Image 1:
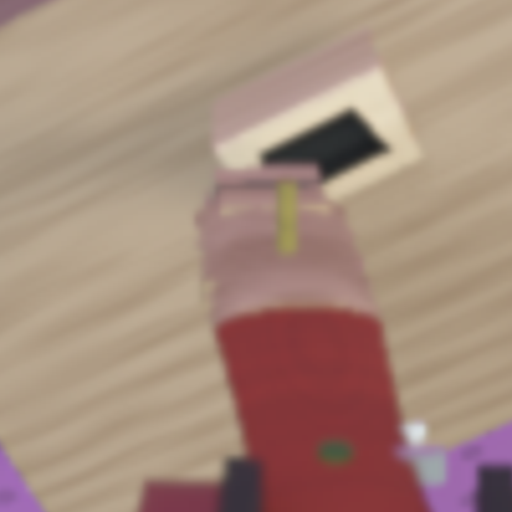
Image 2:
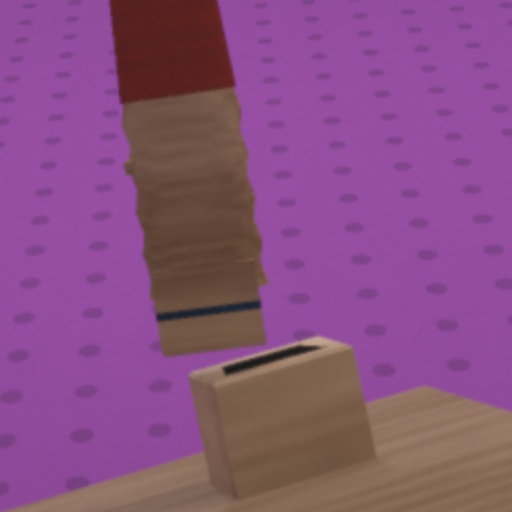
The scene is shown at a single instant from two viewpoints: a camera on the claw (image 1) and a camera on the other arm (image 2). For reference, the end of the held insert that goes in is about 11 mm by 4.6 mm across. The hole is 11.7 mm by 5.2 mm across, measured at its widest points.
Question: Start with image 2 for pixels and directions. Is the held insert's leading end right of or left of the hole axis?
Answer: Left
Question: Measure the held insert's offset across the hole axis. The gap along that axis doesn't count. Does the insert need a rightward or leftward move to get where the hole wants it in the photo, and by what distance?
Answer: Rightward, 5.0 mm
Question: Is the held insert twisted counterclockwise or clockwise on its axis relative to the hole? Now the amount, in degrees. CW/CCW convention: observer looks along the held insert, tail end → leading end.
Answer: 27° clockwise
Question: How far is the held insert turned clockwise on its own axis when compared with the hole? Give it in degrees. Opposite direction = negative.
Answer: 27
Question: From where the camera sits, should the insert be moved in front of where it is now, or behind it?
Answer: behind
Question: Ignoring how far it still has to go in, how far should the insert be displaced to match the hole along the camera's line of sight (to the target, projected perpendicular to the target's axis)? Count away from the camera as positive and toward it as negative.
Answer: +1.5 mm
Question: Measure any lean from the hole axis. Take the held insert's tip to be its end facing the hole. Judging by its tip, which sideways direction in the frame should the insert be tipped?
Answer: Right
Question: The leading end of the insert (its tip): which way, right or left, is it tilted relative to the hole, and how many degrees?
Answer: Left, 3°
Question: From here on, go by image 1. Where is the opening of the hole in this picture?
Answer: (318, 154)
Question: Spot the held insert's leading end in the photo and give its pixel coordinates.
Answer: (265, 191)
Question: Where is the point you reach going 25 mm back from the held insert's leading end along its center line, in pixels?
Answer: (296, 319)
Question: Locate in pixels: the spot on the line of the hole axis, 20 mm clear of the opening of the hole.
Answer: (334, 245)
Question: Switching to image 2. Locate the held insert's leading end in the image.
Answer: (217, 346)
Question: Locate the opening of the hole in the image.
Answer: (268, 358)
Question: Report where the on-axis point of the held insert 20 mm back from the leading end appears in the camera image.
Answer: (187, 157)
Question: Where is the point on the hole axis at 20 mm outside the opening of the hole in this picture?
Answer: (229, 173)
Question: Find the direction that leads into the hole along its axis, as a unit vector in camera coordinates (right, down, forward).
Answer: [0.21, 0.98, 0.03]
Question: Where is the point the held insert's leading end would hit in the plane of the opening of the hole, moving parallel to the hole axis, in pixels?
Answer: (223, 371)
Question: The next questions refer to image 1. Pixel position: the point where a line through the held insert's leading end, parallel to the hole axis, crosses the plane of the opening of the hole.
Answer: (264, 180)
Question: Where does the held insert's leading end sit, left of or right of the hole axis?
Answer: Left
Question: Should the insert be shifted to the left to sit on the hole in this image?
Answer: No
